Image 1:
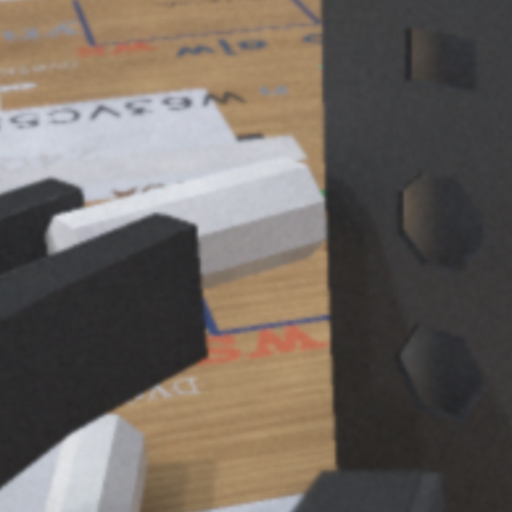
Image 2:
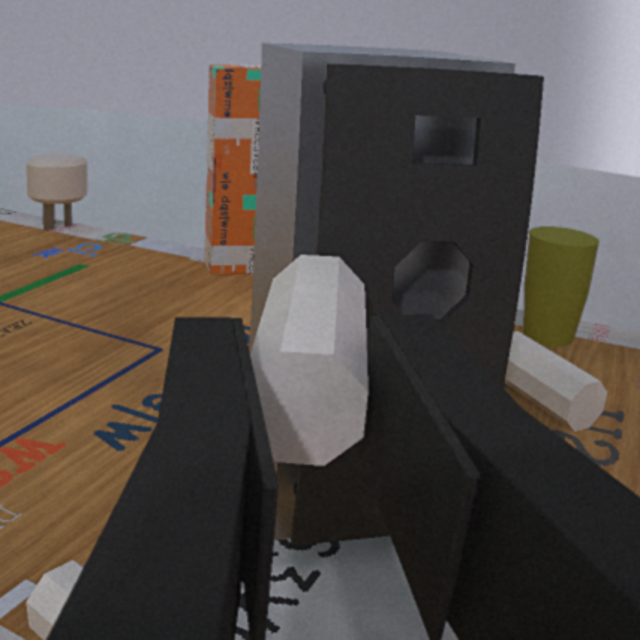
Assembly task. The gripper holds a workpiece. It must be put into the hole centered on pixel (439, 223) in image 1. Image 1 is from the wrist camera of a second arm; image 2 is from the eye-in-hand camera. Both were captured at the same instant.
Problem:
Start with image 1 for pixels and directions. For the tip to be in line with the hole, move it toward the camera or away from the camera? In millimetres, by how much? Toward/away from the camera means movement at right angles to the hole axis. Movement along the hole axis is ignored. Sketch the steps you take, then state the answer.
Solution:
Image 1: tip at (297, 206), hole at (439, 223)
Image 2: tip at (317, 299), hole at (433, 283)
Let g be the gap along the axis, d the offset away from image 1's camera, and s the offset downward in image 1
s ≈ -13.9 mm
In image 1 it looks 20.0 mm out along the axis: 0.64 g + 0.77 d + 0.03 s = 20.0
In image 2 it looks 16.1 mm across the axis (down is positive): 0.95 d + 0.32 s = 16.1
Solving: g = 5.9 mm, d = 21.6 mm
So: 21.6 mm toward

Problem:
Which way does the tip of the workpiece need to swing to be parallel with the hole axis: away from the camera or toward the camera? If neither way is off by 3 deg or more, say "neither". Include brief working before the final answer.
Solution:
If it were straight, the workpiece would be seen about 44° from end-on
It's seen about 59° from end-on
Its rear end leans 59 - 44 = 15° away from the camera, so its tip points toward the camera
So: Away

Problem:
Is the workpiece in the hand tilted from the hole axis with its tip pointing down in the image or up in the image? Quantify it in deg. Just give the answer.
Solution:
10 deg down
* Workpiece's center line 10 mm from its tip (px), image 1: (249, 220)
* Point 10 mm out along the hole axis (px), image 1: (405, 243)
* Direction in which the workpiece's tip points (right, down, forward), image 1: [0.69, -0.27, 0.67]
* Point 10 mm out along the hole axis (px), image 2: (453, 300)
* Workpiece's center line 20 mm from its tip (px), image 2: (312, 340)
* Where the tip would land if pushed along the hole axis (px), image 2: (309, 289)
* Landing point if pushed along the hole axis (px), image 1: (318, 196)

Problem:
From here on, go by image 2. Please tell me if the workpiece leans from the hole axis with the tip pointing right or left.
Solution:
Right

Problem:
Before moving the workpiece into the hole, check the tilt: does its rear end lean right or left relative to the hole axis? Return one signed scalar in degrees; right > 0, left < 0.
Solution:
-17
